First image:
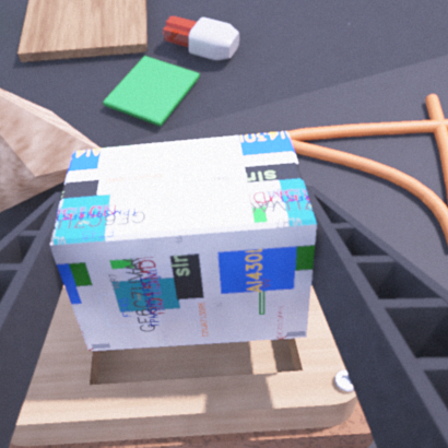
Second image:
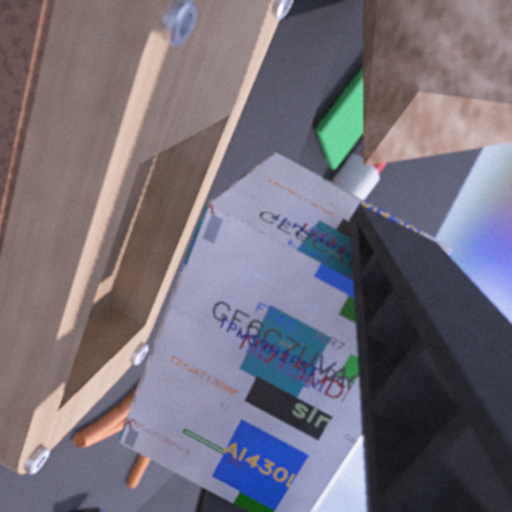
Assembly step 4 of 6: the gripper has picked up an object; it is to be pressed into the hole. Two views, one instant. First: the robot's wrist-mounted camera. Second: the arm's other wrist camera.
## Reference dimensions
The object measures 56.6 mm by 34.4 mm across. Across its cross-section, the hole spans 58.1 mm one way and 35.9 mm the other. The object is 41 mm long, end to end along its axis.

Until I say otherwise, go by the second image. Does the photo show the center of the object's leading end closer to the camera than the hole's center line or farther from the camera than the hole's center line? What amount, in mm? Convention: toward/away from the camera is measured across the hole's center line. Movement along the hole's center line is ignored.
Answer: 2.0 mm farther
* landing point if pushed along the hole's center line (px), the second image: (144, 266)
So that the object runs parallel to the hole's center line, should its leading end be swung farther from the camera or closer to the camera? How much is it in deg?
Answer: 1 deg closer
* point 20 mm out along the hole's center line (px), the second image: (230, 316)
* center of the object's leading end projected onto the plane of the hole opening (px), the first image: (195, 318)
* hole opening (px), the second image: (143, 264)
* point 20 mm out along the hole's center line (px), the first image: (188, 278)
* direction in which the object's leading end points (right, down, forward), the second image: [-0.88, -0.47, -0.01]
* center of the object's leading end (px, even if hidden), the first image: (194, 293)
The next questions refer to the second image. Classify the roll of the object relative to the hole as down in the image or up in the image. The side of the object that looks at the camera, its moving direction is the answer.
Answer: up
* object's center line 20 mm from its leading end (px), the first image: (187, 244)
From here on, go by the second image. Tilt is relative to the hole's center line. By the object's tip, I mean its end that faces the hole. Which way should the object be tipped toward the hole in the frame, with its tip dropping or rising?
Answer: rising
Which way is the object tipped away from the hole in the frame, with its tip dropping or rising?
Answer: dropping
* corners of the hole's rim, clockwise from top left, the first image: (98, 282), (278, 270), (303, 370), (89, 385)
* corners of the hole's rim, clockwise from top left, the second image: (139, 163), (230, 114), (145, 326), (56, 412)
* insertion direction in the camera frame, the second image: [-0.86, -0.51, -0.03]
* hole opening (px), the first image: (191, 322)
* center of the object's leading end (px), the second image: (194, 295)
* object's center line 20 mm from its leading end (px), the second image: (282, 343)
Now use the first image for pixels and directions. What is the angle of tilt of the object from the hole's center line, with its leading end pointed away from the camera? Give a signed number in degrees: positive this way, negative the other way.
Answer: 0
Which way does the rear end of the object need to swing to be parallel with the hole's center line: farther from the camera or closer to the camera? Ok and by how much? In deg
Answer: 0 deg
